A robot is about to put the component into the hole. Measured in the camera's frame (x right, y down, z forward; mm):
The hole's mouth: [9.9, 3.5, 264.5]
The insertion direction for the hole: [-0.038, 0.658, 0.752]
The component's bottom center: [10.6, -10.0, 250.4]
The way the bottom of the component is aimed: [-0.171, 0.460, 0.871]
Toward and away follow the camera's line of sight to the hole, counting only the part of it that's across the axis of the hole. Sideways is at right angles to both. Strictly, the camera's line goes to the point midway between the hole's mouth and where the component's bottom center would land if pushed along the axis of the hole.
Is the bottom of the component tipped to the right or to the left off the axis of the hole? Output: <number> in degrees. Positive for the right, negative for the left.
-9.0
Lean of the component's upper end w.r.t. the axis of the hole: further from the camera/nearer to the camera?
nearer
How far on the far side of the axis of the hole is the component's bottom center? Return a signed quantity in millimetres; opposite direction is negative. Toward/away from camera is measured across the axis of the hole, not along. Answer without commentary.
0.9
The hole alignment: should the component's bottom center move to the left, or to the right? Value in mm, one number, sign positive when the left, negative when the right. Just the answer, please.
-0.2
